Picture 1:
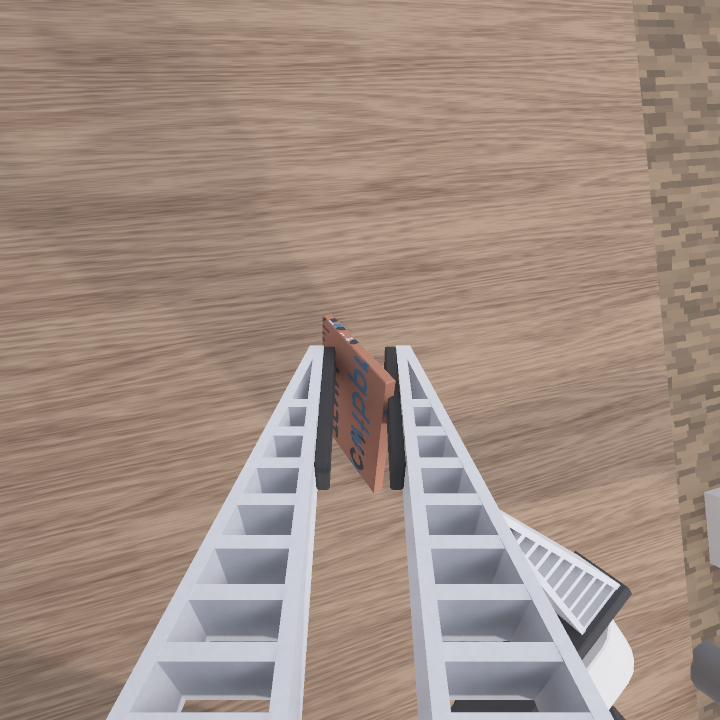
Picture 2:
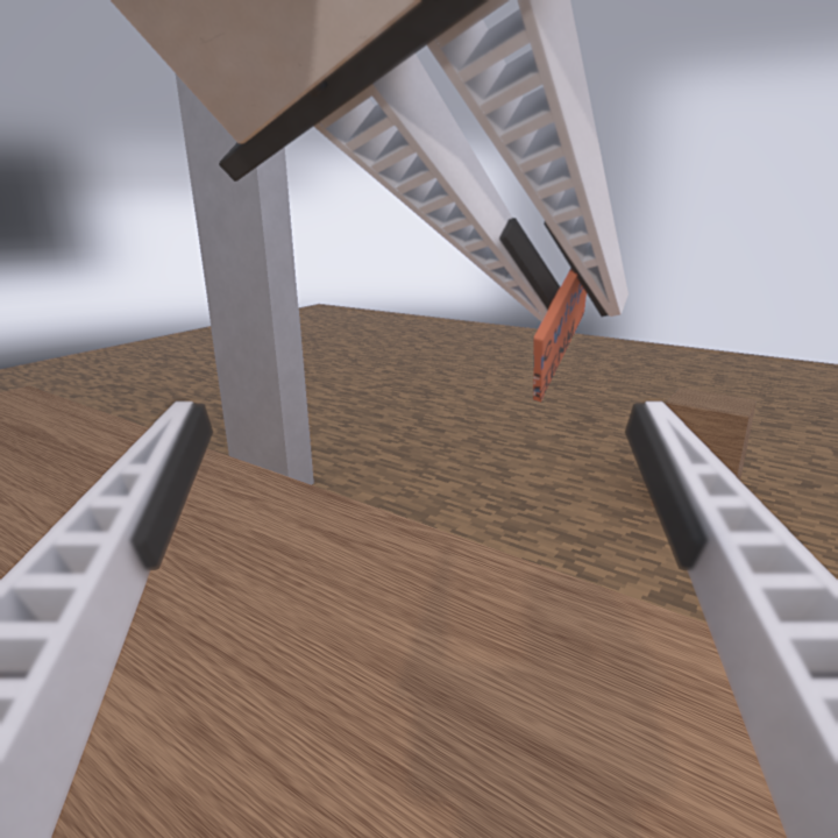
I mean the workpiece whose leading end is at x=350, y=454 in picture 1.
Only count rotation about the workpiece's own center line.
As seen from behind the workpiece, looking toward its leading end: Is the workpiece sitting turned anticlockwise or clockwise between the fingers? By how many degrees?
Anticlockwise, 31 deg
